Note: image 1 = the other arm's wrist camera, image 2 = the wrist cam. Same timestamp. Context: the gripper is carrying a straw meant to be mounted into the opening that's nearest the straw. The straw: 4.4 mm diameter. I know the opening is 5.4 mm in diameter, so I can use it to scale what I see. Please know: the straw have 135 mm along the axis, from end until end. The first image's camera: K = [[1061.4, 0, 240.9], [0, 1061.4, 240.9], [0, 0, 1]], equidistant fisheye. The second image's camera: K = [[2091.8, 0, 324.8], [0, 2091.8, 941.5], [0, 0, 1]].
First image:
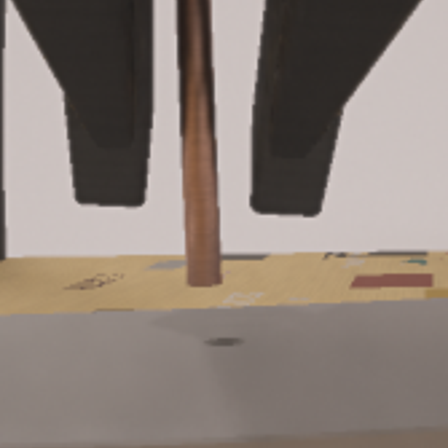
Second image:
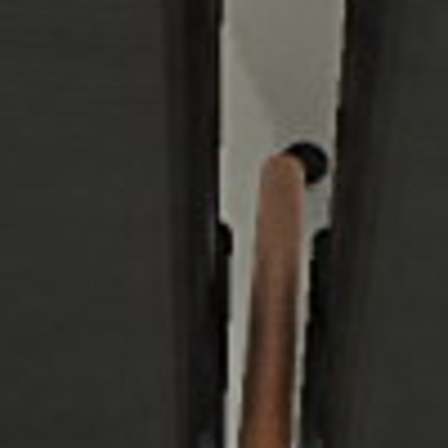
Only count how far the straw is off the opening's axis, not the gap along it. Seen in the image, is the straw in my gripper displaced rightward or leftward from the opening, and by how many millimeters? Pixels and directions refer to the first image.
Leftward, 2.3 mm
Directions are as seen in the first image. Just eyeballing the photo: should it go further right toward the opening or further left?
It should go further right.
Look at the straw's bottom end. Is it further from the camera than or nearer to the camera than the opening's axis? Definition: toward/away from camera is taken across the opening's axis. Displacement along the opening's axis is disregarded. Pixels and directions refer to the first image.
Further
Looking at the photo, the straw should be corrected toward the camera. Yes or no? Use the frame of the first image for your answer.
Yes
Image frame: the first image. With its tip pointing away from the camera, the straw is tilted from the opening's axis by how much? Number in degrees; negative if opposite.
+3
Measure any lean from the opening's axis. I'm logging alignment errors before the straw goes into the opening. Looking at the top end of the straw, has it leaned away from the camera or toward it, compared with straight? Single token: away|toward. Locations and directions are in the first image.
toward
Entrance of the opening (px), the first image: (225, 341)
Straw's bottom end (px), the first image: (204, 283)
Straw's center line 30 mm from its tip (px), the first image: (194, 40)
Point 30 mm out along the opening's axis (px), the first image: (216, 97)
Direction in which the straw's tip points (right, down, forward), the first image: [0.04, 0.99, 0.14]
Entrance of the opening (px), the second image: (304, 167)
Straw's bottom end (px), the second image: (281, 175)
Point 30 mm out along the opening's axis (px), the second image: (301, 284)
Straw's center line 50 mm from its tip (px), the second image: (266, 425)
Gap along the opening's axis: 7.1 mm
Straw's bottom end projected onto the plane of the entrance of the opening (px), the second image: (283, 150)
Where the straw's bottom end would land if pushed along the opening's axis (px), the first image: (206, 340)
